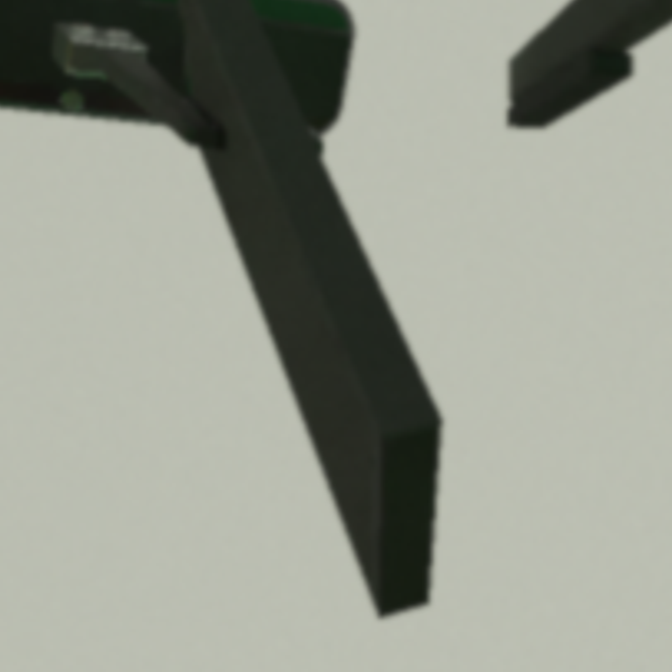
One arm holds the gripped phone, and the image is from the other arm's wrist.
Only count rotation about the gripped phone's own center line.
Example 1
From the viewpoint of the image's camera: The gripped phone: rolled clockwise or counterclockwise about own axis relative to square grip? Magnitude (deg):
18° counterclockwise

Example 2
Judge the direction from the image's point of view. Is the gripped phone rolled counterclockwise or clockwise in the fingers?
counterclockwise

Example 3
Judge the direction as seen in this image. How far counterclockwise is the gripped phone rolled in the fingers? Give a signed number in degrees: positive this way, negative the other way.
18
